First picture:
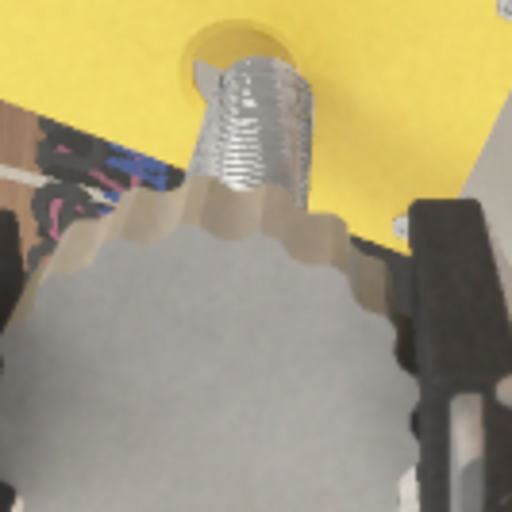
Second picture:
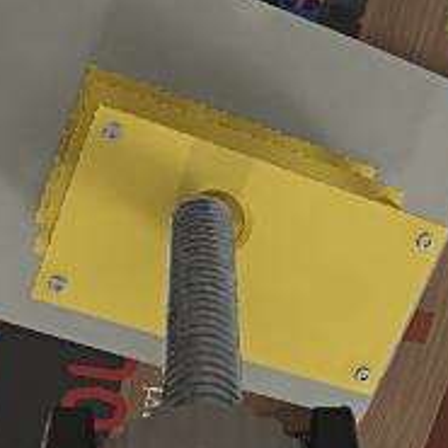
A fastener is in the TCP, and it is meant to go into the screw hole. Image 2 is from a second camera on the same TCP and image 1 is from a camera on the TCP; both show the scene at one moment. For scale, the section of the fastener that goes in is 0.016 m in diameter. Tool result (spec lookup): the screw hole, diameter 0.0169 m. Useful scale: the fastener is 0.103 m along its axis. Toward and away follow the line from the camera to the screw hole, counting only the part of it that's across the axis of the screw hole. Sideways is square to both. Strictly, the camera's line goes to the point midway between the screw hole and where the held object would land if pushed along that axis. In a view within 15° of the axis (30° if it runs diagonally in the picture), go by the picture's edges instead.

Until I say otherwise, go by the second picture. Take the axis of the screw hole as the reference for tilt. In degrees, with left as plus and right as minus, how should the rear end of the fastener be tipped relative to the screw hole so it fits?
-13°
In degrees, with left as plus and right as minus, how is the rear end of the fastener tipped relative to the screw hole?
+13°
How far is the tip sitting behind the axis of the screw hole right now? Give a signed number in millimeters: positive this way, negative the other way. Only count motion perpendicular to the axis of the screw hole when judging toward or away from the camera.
-3.1
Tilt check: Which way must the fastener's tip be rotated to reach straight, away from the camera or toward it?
The tip must be rotated 7° away from the camera.
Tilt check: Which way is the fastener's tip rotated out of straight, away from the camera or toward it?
The tip is rotated 7° toward the camera.
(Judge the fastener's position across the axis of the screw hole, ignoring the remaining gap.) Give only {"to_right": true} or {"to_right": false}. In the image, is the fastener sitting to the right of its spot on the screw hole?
{"to_right": false}
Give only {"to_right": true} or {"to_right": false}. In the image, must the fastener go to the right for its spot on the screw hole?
{"to_right": true}
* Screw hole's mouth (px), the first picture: [244, 80]
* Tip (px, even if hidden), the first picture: [262, 104]
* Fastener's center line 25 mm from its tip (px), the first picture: [253, 154]
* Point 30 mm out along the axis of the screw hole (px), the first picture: [201, 180]
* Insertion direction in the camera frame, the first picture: [0.12, -0.57, 0.81]
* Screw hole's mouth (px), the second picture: [212, 222]
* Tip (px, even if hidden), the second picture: [202, 221]
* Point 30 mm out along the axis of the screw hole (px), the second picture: [234, 264]
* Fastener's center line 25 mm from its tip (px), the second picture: [202, 276]
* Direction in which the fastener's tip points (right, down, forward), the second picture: [0.00, -0.52, 0.85]
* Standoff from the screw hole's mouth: 3.8 mm
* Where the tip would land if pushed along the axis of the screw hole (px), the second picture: [199, 216]
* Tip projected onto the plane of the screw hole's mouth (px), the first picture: [267, 92]
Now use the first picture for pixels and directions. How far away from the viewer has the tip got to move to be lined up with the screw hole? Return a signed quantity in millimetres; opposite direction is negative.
-0.4
